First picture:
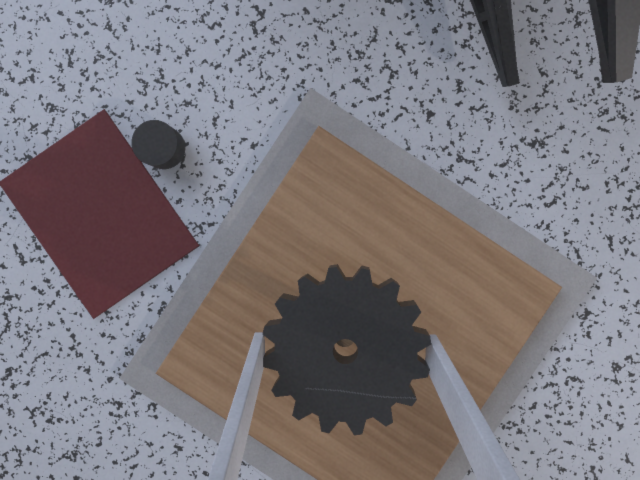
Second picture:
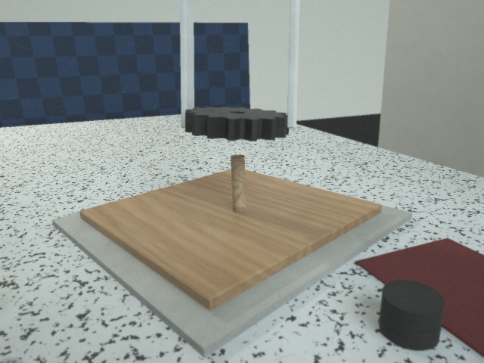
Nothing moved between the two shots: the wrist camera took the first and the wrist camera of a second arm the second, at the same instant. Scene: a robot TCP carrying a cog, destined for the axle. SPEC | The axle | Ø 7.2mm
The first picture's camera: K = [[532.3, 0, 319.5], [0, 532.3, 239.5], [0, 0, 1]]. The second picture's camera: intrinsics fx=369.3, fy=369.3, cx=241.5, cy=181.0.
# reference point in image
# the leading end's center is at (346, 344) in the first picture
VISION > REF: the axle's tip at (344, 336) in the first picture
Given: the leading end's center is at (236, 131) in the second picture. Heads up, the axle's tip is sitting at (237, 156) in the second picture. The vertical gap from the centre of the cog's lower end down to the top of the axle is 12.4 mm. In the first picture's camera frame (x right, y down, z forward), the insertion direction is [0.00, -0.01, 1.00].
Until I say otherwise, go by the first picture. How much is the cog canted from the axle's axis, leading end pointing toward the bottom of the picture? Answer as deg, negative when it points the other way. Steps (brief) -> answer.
Leading end at (346, 344)
10 mm back along its center line: (345, 352)
If it were straight, that would be at (347, 351)
The difference has a component of 0.9 px toward the bottom of the picture
At about 3.39 px/mm, that's 0.9 / 3.39 = 0.3 mm
Its tail end leans asin(0.3 / 10) = 2° that way, so its leading end points toward the top of the picture
So: -2
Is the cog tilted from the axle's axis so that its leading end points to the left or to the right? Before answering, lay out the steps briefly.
Leading end at (346, 344)
10 mm back along its center line: (345, 352)
If it were straight, that would be at (347, 351)
The difference has a component of 2.5 px to the left
At about 3.4 px/mm, that's 2.5 / 3.4 = 0.7 mm
Its tail end leans asin(0.7 / 10) = 4° that way, so its leading end points to the right
So: Right
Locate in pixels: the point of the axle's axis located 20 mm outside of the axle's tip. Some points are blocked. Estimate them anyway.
(347, 349)
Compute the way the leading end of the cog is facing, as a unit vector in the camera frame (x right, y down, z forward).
[0.07, -0.04, 1.00]
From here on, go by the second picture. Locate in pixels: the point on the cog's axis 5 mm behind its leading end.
(237, 121)
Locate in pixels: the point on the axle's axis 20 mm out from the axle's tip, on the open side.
(236, 116)
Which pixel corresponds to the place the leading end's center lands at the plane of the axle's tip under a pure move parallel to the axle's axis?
(237, 156)
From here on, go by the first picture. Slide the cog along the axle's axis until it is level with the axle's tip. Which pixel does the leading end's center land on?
(344, 336)
